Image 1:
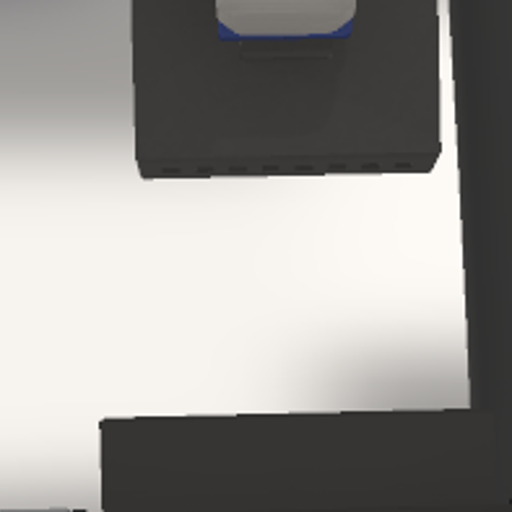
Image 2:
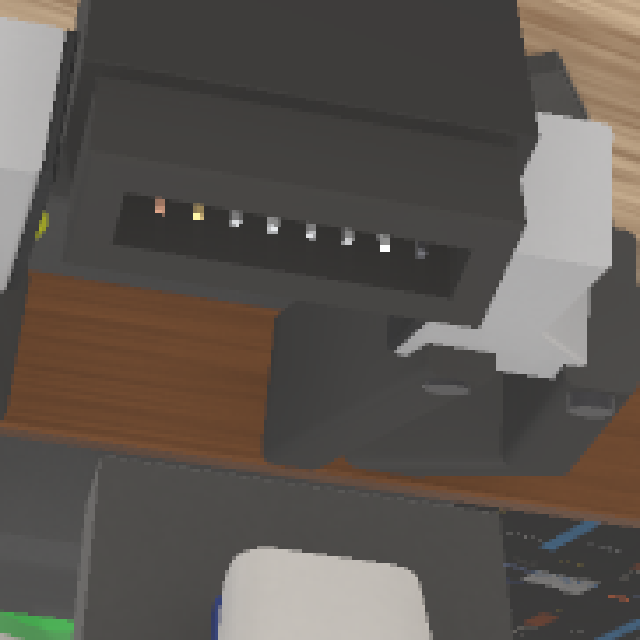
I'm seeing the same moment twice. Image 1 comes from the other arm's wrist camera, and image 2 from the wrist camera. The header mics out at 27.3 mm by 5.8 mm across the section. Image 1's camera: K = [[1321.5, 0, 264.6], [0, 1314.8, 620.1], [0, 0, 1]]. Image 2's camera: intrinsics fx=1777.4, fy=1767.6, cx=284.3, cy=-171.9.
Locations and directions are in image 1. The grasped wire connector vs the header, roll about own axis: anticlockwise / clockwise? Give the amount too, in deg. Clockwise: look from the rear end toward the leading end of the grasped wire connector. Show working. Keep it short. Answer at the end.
Across its leading end, its midline runs from (138, 171) to (436, 164)
Matched to the header, that would run from (138, 171) to (436, 164)
So it's rolled about 0°
=> 0 degrees

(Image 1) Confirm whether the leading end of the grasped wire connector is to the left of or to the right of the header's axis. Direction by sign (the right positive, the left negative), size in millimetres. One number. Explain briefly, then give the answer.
Leading end at (287, 168), header at (294, 420)
Gap along the axis ≈ 22.8 mm
Pushed straight in, it lands at (294, 420)
Its miss has a component of 0.0 px to the right
Scale that way ≈ 10.98 px/mm
Offset = 0.0 / 10.98 = 0.0 mm
=> 0.0
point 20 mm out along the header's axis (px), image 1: (288, 198)
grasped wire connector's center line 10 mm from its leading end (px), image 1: (284, 55)
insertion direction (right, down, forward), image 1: [0.03, 1.00, 0.04]
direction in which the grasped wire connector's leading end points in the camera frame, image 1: [0.03, 1.00, 0.04]
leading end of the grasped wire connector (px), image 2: (293, 506)
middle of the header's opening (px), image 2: (292, 247)
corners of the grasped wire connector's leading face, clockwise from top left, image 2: (100, 452), (499, 510), (475, 556), (86, 501)
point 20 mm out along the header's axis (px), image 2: (293, 470)
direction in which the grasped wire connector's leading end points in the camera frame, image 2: [0.00, -0.57, 0.82]
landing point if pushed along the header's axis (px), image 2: (292, 247)

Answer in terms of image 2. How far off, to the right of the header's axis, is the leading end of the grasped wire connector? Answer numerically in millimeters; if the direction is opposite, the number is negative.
0.0
